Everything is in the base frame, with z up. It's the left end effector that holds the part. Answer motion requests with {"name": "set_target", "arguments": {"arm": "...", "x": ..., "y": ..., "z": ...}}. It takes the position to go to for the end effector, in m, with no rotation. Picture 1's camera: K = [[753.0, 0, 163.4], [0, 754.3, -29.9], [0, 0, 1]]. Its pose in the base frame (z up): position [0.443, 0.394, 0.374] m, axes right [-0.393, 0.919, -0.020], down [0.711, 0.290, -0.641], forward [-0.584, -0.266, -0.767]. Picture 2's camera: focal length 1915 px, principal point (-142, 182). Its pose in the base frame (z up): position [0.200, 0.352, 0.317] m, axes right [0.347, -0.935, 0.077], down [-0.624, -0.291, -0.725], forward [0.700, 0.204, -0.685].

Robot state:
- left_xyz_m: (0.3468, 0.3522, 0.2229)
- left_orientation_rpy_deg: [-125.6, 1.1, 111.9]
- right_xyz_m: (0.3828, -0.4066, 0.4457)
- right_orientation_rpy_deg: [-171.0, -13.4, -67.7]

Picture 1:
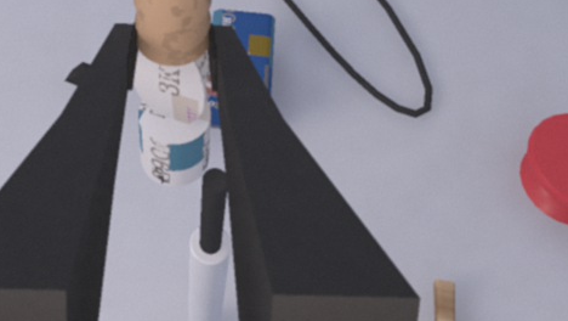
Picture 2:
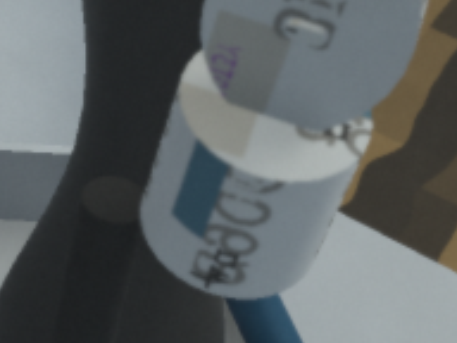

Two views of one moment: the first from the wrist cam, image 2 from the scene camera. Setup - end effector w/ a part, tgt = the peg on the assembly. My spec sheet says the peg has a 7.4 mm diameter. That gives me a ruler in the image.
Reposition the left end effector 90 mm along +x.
{"name": "set_target", "arguments": {"arm": "left", "x": 0.4368, "y": 0.3522, "z": 0.2229}}
